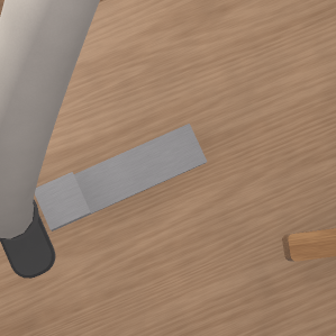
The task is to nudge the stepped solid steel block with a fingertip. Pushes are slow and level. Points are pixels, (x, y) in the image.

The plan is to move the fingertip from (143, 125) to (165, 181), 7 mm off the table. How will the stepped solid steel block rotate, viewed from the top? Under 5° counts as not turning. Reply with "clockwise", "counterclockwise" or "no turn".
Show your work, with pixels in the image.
In the image, it goes mostly down.
The center of mass is at (100, 185).
The push's line passes right of the center of mass.
Pushing down, right of the center of mass, turns it clockwise.
Answer: clockwise
